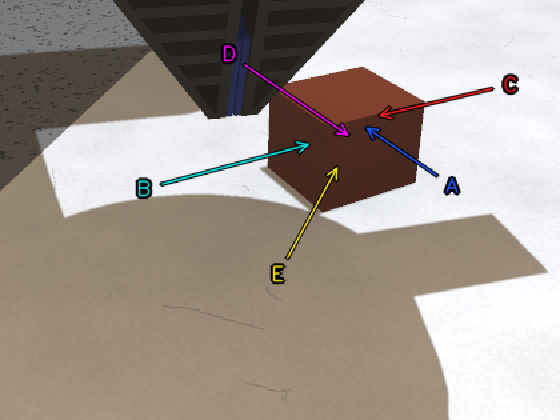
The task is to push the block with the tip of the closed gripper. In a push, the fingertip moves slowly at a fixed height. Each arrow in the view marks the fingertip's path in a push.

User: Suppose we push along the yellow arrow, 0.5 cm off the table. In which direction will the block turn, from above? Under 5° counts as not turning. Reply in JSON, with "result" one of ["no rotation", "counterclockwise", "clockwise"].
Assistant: {"result": "no rotation"}
